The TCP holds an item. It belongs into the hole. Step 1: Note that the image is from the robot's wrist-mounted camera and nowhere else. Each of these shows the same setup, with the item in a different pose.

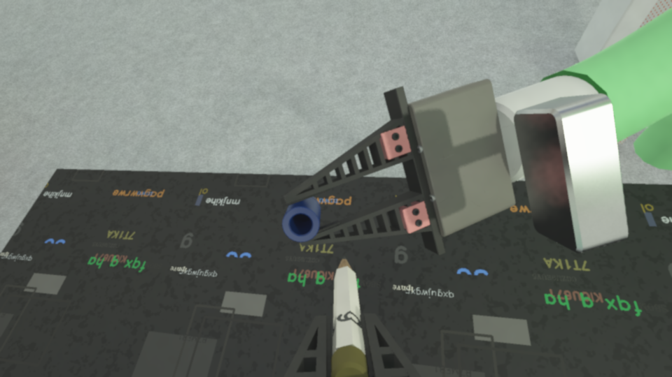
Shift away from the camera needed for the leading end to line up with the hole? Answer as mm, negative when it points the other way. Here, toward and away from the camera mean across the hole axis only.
-14

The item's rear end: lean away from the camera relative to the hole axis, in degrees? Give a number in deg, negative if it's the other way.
-2
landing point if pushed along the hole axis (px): (343, 249)

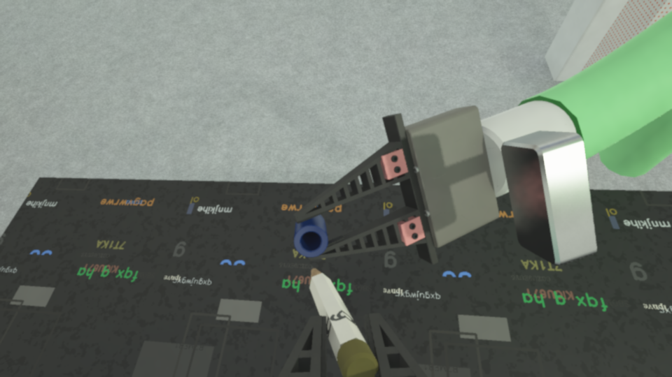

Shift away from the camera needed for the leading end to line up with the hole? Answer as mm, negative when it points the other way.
-5

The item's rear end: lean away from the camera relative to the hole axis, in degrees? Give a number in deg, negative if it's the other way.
-7
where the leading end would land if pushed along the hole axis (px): (311, 248)

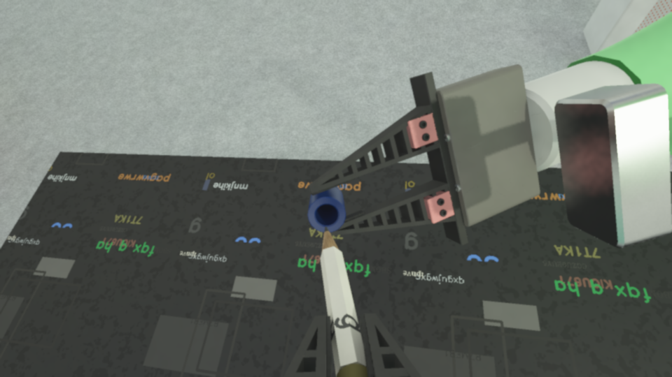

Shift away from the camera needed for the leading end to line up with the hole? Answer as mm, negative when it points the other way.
-3

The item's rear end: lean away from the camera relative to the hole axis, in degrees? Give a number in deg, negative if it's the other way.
12
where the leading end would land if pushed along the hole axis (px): (325, 220)

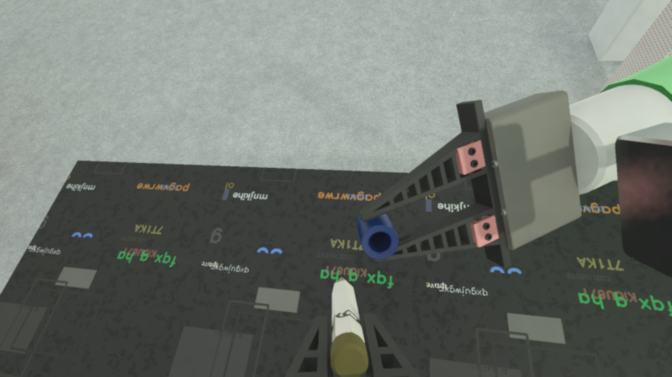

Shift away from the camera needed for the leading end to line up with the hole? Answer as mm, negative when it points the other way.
-12

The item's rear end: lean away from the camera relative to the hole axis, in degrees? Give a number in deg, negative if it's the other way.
-16
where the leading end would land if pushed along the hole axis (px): (340, 269)

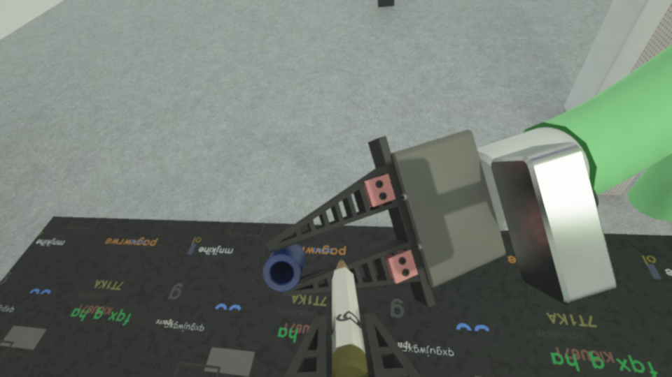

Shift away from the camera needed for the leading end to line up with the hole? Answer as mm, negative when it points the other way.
15

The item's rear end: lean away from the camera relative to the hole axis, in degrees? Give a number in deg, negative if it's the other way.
6
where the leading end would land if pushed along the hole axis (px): (341, 258)
